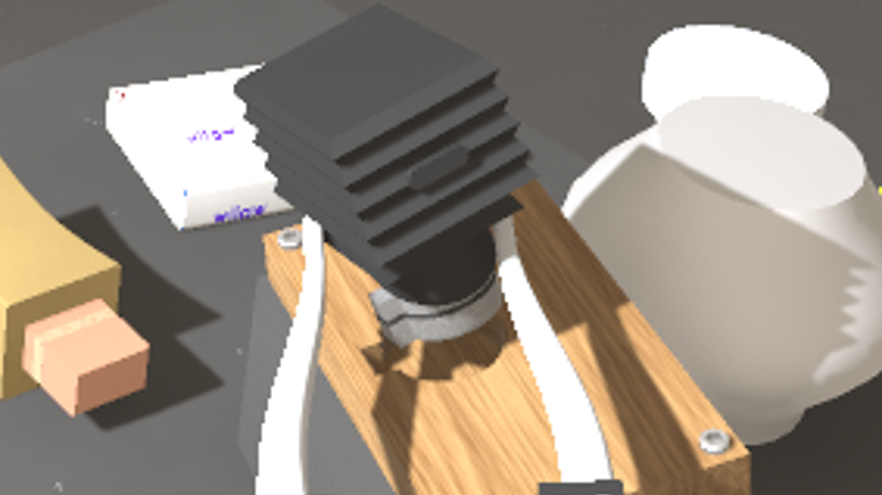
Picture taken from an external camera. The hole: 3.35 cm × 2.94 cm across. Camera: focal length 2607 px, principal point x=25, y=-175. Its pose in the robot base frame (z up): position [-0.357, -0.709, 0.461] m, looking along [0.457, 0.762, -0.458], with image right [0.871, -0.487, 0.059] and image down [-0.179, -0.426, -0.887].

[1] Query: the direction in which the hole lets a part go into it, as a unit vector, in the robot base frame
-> [0.20, -0.05, -0.98]
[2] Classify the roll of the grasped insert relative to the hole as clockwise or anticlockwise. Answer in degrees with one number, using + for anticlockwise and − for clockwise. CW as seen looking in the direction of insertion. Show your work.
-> Across its tip, its midline runs from x=402, y=339 to x=502, y=282
Matched to the hole, that would run from x=399, y=336 to x=505, y=284
So it's rolled about 7° anticlockwise
=> 7
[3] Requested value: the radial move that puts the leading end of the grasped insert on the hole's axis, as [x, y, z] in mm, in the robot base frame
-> [-3.5, 0.0, -0.7]
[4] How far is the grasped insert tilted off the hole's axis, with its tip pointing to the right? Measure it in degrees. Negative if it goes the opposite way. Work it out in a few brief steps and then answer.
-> Tip at x=452, y=310
50 mm back along its center line: x=380, y=131
If it were straight, that would be at x=440, y=144
The difference has a component of 58.7 px to the left
At about 4.39 px/mm, that's 58.7 / 4.39 = 13.4 mm
Its tail end leans asin(13.4 / 50) = 16° that way, so its tip points to the right
=> 16
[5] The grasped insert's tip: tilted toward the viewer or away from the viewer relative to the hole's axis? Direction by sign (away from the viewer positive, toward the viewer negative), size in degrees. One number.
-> -12
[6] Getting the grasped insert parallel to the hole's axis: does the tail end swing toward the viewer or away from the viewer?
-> toward
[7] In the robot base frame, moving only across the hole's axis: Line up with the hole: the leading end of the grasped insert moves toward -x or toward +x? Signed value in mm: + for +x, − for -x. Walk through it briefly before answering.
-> Move to the right ≈ -3.0 mm, along [0.81, -0.56, 0.19]
Move away from the viewer ≈ -2.0 mm, along [0.56, 0.83, 0.07]
x: -3.0 × 0.81 + -2.0 × 0.56 = -3.6 mm
=> -3.6
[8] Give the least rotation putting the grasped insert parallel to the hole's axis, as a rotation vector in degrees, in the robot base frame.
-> [18, 7, 3]
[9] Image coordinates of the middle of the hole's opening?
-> x=442, y=336
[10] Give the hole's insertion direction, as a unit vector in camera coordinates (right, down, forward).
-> [0.14, 0.85, 0.50]
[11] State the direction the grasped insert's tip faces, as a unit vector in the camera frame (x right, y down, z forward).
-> [0.38, 0.88, 0.27]
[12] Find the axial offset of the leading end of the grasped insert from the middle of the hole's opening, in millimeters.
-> 6.2
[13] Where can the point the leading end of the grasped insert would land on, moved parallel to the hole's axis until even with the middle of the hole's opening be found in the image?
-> x=454, y=330
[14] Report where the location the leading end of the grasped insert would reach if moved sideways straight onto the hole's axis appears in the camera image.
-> x=440, y=316
